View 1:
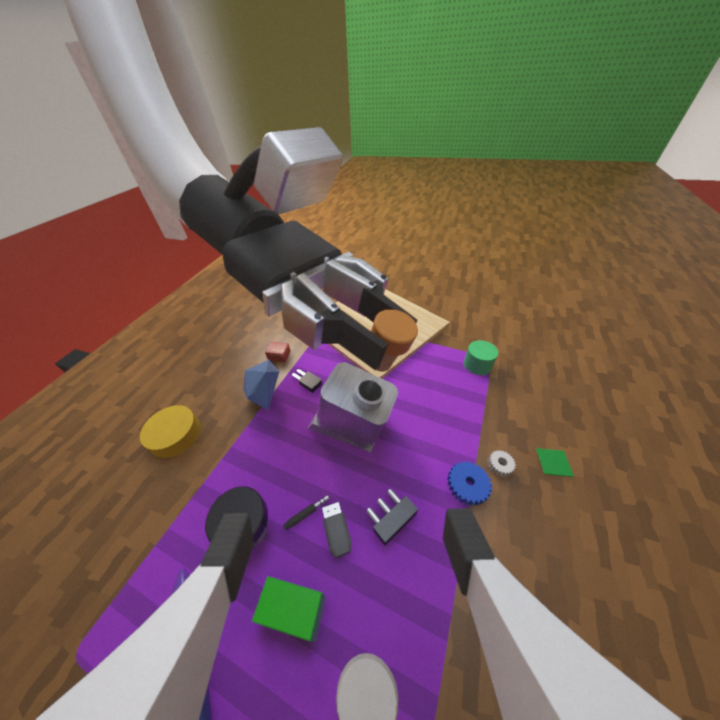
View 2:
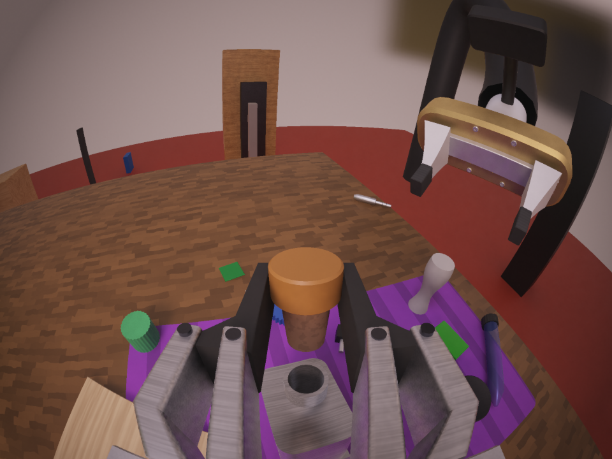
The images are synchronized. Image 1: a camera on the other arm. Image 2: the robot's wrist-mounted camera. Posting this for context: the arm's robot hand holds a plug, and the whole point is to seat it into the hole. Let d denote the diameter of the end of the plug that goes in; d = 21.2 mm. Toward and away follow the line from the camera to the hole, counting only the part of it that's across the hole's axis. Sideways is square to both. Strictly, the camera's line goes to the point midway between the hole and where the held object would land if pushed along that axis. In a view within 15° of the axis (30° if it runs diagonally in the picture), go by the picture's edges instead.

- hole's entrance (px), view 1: x=370, y=390
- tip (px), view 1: x=379, y=362
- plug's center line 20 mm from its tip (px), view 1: x=387, y=345
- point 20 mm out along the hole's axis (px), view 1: x=375, y=377
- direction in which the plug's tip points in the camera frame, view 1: [-0.19, 0.59, 0.78]
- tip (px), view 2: x=305, y=338
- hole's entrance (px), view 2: x=306, y=378
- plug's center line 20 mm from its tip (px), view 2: x=305, y=306
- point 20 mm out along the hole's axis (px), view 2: x=306, y=359
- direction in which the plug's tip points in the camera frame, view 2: [0.00, 0.93, 0.36]
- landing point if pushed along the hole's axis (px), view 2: x=305, y=380
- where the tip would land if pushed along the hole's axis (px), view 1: x=368, y=389
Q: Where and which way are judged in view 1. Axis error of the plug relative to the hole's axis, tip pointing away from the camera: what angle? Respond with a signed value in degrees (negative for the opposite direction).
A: +1
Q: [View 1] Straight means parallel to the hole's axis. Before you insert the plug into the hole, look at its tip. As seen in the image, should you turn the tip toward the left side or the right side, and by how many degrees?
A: The right side, 2 degrees
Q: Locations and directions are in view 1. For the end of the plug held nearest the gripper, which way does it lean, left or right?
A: right
